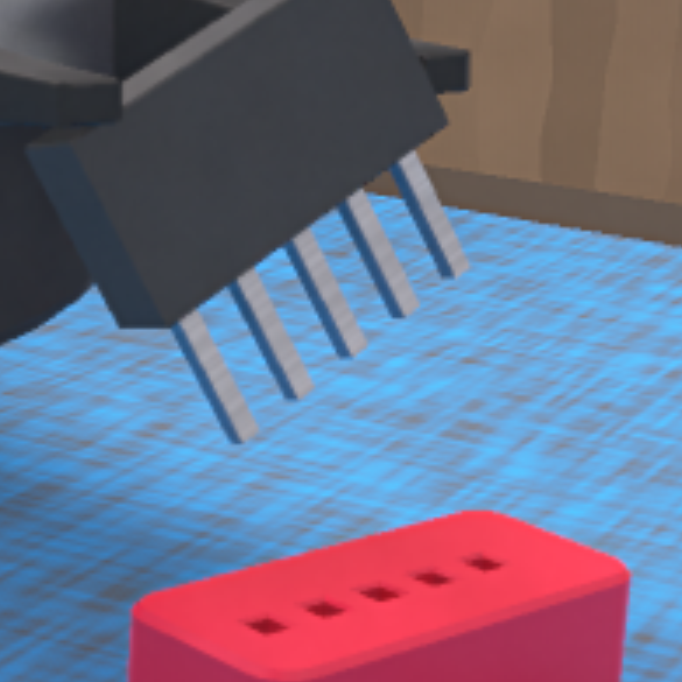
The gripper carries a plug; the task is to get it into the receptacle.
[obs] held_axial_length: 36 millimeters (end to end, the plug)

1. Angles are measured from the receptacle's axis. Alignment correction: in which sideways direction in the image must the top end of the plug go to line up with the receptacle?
Right
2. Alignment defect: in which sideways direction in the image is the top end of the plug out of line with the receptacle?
Left
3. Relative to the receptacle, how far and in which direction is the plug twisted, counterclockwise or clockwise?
It's twisted 4° clockwise.
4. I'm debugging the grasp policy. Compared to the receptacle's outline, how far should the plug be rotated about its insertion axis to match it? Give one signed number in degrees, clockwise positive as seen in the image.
-4°
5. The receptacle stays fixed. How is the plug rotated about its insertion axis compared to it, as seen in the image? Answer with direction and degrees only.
clockwise 4 degrees
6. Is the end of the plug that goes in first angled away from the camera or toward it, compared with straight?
away
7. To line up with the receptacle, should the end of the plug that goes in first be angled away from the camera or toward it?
toward
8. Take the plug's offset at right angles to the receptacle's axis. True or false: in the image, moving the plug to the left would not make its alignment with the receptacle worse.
False
